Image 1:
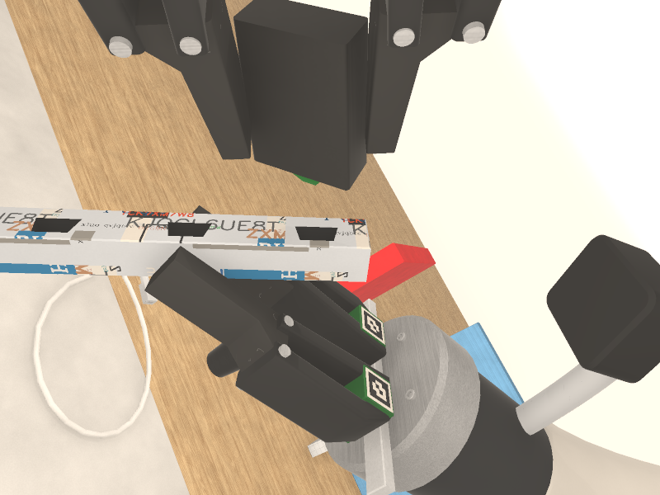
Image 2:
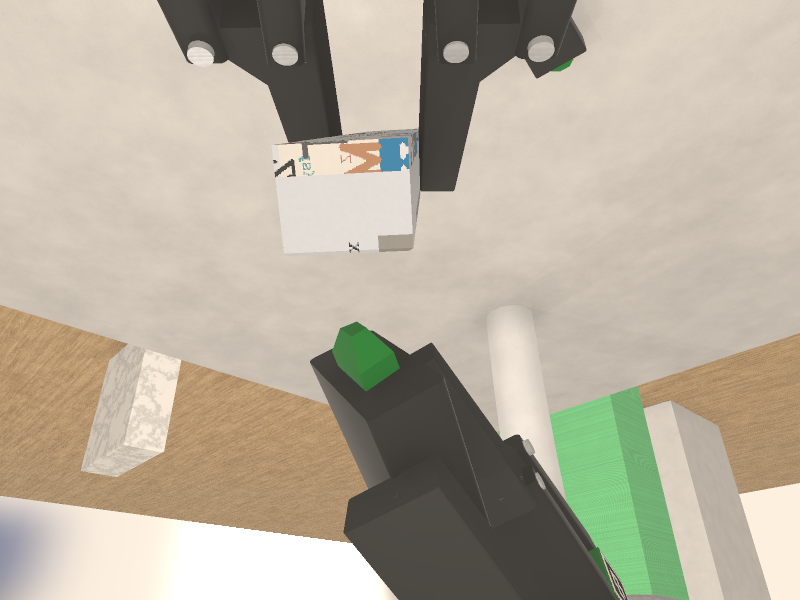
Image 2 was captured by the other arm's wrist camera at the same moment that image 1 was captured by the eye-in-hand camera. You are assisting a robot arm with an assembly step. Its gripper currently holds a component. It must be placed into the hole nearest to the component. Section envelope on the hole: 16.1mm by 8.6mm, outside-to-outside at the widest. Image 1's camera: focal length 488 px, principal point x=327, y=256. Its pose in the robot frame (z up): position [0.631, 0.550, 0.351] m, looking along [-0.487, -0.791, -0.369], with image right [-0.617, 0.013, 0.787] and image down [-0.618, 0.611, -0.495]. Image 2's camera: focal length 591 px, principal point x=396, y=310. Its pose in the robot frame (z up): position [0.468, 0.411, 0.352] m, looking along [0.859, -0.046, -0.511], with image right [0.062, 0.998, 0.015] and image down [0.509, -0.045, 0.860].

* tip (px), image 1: x=311, y=180
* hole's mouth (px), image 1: x=316, y=233
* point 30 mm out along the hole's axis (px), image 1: x=321, y=159
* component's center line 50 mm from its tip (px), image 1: x=302, y=45
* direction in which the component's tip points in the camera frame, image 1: [0.03, 0.60, 0.80]
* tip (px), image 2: x=353, y=328
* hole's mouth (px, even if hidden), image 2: x=371, y=230
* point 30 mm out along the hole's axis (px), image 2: x=382, y=384
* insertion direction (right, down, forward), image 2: [-0.06, -0.95, -0.30]
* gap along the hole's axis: 19.2 mm
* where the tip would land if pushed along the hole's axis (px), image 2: x=345, y=229
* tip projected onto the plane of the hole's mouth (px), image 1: x=309, y=225
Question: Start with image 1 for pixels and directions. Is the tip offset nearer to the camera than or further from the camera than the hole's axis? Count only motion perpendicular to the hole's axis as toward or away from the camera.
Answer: further
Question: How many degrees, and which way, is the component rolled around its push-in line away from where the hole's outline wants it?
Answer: 28° clockwise.
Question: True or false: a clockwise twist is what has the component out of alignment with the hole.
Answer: True
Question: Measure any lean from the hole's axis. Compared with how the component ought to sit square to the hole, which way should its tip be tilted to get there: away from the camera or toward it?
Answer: Toward it
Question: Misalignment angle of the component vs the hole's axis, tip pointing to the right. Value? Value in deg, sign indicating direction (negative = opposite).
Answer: +5
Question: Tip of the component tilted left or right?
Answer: Right
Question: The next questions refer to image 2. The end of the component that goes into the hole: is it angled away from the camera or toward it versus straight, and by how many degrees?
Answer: Toward the camera, 4°
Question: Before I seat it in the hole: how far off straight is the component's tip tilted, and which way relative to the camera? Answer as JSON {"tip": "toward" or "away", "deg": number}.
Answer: {"tip": "toward", "deg": 4}
